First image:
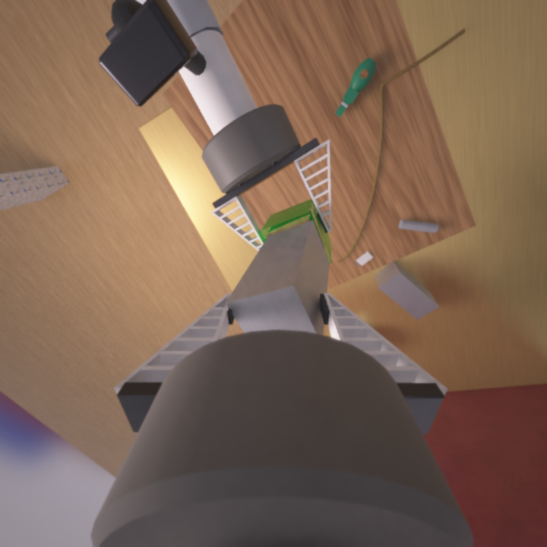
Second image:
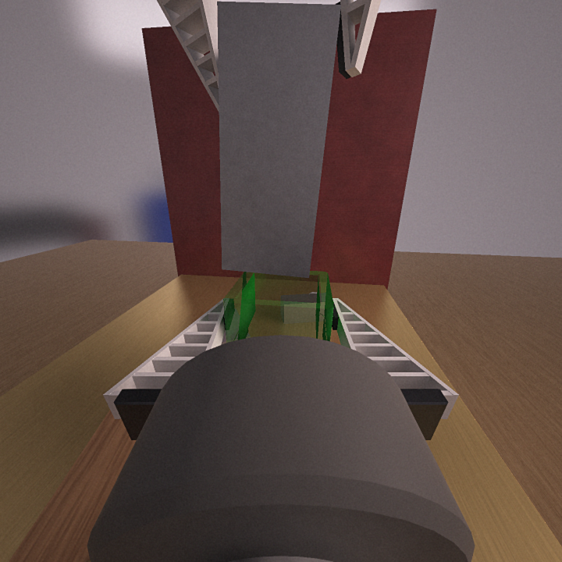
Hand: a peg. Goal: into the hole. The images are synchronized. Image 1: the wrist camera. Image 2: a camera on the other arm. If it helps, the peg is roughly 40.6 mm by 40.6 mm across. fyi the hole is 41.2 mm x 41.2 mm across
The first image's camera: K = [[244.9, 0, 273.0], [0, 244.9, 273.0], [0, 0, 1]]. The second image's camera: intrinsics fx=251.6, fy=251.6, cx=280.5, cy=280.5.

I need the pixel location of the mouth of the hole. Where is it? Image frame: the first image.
[295, 248]
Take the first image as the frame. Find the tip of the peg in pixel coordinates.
[298, 249]
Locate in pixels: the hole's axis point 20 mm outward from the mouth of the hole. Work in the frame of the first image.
[292, 257]
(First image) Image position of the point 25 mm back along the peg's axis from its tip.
[294, 263]
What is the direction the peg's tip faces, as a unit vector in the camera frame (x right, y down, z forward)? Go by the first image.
[0.23, -0.51, 0.83]
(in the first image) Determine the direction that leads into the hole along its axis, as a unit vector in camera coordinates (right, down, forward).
[0.18, -0.50, 0.85]
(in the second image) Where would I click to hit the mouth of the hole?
[282, 284]
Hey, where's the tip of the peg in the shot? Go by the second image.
[270, 261]
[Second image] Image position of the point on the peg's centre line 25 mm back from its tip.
[273, 213]
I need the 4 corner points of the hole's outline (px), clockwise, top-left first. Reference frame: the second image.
[254, 271], [318, 274], [320, 302], [237, 297]
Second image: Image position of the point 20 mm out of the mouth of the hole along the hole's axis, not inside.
[283, 249]
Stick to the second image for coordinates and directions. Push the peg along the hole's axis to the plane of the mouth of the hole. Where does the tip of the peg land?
[270, 286]
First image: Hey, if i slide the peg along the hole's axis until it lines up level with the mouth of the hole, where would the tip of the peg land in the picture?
[300, 242]
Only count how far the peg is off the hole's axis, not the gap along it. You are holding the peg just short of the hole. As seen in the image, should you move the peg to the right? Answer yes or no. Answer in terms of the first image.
No
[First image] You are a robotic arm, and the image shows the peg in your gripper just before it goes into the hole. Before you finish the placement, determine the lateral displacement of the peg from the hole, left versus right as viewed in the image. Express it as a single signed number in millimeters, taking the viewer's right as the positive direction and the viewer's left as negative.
+3.3 mm
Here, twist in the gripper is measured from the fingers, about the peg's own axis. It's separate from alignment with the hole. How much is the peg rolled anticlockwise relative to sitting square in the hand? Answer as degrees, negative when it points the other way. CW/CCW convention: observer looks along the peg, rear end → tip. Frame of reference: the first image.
24.4
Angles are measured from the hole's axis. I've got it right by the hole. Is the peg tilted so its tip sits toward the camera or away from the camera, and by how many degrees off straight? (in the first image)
Tip toward the camera, 1.8°
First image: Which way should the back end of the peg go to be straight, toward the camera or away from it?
Toward the camera, by 1.8°.
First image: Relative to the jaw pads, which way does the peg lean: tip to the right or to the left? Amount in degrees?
12.6° right
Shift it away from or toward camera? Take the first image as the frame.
Away
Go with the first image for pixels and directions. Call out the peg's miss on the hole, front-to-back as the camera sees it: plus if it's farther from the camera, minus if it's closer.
-6.1 mm
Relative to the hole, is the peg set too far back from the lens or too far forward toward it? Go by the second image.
Too far forward toward the lens, 2.5 mm.
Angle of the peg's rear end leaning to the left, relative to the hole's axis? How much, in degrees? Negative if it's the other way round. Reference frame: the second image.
-3.2
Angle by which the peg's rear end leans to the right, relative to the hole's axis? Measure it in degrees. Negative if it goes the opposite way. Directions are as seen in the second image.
3.2
